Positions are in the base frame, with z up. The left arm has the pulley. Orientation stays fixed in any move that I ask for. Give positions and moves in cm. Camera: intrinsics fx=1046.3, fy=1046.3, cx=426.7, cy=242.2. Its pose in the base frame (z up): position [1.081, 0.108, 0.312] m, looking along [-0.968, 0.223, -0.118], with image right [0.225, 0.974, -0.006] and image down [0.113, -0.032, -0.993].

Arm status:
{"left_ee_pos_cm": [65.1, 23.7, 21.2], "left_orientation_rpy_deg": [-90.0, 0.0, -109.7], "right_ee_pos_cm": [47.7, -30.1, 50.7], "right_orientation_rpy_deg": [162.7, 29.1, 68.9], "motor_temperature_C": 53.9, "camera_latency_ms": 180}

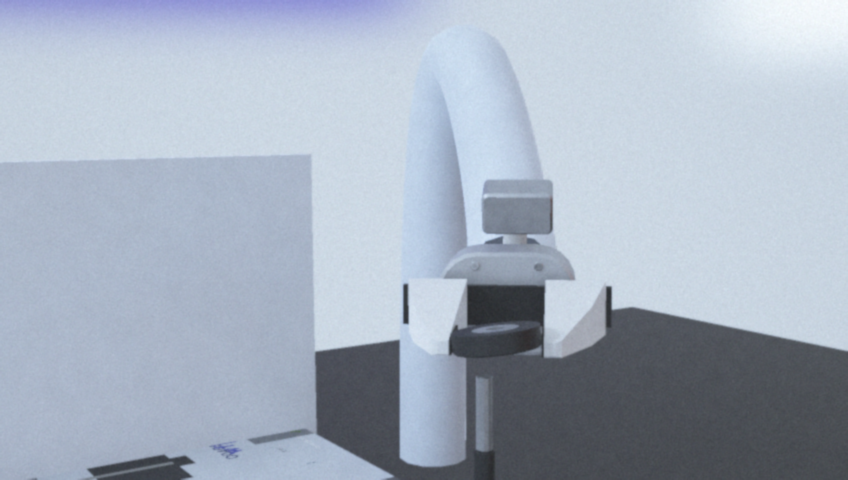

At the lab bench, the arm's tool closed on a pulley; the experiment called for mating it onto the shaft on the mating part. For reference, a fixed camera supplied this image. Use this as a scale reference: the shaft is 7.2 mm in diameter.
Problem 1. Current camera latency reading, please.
180 ms
